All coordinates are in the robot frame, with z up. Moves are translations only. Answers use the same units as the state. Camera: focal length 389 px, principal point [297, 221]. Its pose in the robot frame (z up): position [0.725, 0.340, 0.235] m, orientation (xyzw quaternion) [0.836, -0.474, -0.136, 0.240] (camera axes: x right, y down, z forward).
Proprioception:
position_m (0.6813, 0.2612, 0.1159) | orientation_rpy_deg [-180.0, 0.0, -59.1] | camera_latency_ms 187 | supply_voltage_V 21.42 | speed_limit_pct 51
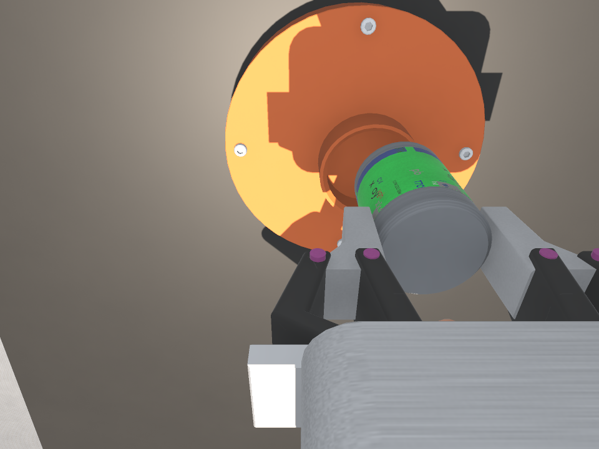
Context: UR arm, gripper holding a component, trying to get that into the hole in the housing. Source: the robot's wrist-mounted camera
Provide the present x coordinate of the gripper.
0.6813
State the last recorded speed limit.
51%
